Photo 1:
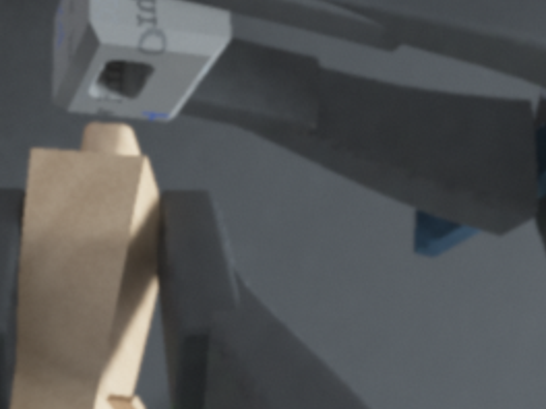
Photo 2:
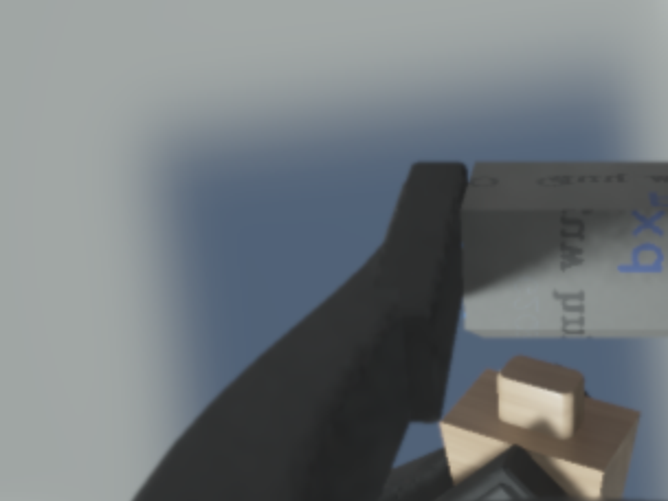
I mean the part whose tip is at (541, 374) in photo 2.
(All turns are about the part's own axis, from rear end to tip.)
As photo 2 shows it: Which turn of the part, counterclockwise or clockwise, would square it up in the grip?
Counterclockwise
